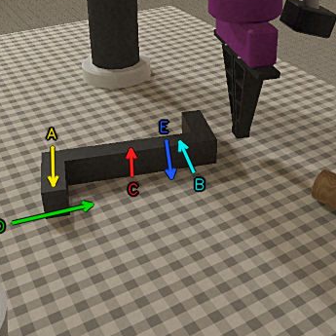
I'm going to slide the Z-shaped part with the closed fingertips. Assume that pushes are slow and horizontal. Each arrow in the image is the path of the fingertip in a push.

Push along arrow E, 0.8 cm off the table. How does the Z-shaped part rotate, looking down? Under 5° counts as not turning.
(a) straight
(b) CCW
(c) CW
c
